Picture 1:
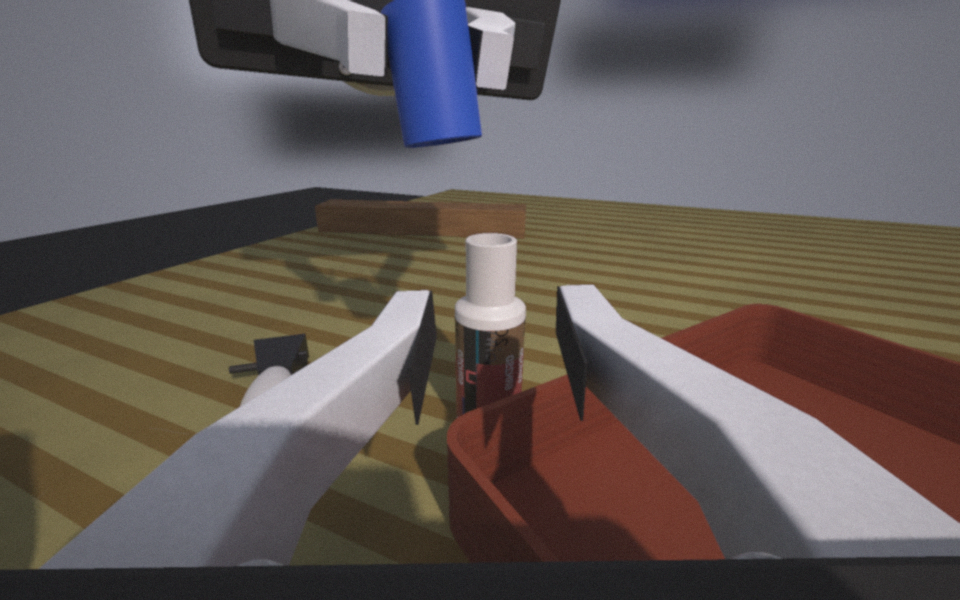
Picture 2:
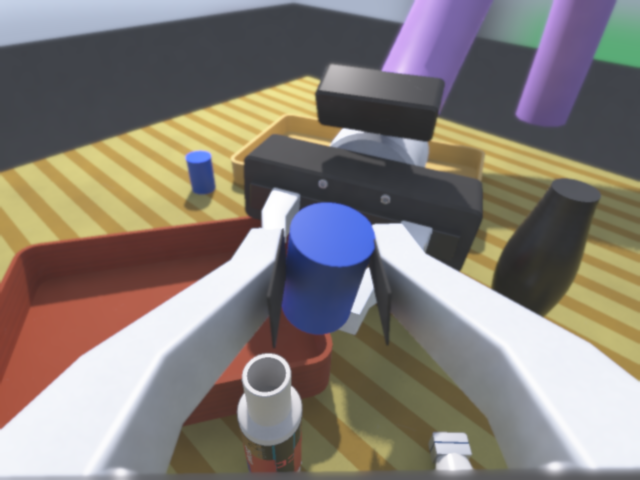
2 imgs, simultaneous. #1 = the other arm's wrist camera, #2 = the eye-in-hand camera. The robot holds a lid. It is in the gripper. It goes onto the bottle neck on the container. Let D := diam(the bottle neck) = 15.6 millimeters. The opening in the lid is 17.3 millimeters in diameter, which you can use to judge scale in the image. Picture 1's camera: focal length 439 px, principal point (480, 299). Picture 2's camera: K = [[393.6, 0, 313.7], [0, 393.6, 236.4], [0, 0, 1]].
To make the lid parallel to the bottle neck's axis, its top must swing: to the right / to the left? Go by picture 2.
Left
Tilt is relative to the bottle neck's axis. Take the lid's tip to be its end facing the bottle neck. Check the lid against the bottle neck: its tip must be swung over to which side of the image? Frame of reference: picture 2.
Right
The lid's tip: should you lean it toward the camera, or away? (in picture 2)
toward
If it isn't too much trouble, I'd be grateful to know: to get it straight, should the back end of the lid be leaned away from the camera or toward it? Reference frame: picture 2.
Away
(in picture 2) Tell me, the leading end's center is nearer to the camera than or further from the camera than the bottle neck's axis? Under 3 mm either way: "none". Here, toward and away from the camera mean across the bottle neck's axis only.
Further
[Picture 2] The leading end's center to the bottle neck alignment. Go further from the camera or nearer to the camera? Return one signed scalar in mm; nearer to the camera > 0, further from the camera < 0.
4
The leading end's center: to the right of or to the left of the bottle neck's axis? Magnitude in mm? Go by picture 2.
Right, 16 mm
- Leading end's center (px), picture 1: (443, 142)
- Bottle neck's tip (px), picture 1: (491, 239)
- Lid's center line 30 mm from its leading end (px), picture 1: (423, 10)
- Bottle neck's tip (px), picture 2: (266, 374)
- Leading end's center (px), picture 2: (316, 303)
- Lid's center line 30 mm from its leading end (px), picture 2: (333, 232)
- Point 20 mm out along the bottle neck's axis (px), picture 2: (262, 336)
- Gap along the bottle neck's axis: 28 mm
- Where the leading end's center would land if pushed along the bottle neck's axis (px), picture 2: (314, 359)
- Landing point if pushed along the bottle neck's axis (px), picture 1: (446, 248)
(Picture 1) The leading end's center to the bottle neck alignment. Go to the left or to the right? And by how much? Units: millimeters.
Right, 13 mm
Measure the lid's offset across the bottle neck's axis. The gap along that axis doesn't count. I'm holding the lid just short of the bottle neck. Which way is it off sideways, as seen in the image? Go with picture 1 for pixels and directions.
Left.
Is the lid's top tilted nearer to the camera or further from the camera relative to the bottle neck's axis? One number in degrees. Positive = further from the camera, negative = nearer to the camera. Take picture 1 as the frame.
6
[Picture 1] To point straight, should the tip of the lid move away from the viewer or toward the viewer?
away
